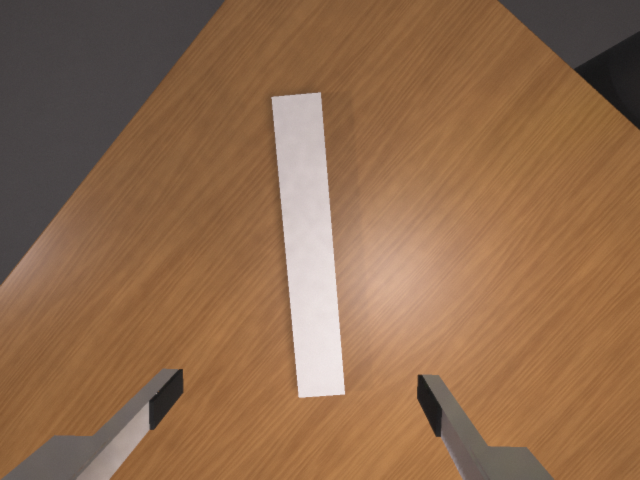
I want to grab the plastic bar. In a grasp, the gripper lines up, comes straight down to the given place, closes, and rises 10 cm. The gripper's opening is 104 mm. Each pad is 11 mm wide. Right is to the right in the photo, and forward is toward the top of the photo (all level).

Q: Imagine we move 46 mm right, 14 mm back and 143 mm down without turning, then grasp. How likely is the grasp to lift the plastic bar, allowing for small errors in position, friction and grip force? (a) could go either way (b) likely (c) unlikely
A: c

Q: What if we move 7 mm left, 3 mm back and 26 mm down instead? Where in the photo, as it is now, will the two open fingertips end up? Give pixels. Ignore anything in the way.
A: (190, 362) and (390, 367)

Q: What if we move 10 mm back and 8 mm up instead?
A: (177, 410) and (421, 416)
